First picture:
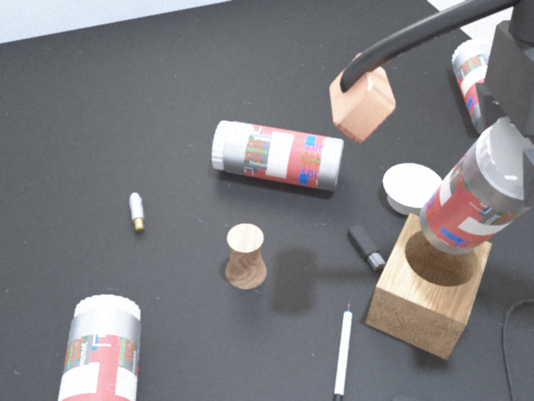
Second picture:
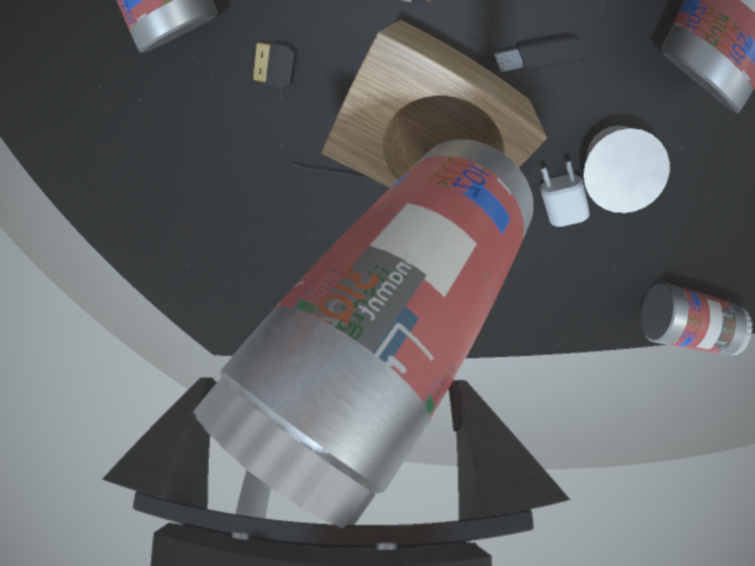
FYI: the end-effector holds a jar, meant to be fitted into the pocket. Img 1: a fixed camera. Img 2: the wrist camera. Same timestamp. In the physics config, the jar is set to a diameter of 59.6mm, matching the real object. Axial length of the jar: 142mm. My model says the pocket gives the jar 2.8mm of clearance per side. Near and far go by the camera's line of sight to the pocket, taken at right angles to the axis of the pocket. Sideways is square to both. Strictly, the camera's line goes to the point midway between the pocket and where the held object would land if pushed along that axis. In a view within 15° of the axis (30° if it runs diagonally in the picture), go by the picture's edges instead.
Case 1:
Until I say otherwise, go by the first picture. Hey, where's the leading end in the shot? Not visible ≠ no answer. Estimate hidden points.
(451, 223)
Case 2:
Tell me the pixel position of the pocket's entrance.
(440, 256)
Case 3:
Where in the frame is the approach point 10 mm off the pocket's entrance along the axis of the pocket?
(443, 249)
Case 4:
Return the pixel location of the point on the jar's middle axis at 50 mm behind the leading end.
(473, 202)
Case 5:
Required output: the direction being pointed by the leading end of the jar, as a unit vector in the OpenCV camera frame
[-0.05, 0.38, 0.93]
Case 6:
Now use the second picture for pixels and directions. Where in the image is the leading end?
(474, 194)
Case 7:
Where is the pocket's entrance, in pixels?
(443, 152)
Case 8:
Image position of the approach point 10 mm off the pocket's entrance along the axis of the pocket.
(441, 161)
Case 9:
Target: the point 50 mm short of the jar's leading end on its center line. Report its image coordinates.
(427, 260)
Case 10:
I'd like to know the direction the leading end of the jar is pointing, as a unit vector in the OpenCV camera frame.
[0.55, -0.70, 0.45]
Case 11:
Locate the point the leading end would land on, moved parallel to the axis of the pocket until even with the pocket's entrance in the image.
(474, 168)
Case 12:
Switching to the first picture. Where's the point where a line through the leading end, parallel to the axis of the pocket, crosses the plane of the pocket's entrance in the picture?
(444, 241)
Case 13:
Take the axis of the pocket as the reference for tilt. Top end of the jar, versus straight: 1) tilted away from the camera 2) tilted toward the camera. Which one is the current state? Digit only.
2
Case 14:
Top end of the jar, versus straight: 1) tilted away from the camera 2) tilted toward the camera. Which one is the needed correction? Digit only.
1
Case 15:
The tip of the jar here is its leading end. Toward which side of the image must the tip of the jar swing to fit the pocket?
Right
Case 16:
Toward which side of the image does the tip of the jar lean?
Left
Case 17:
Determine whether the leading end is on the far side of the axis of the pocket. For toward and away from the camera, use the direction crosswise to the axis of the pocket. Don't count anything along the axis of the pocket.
Yes
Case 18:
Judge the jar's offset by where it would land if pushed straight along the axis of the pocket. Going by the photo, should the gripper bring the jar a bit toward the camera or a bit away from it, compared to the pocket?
A bit toward the camera, 18.7 mm.
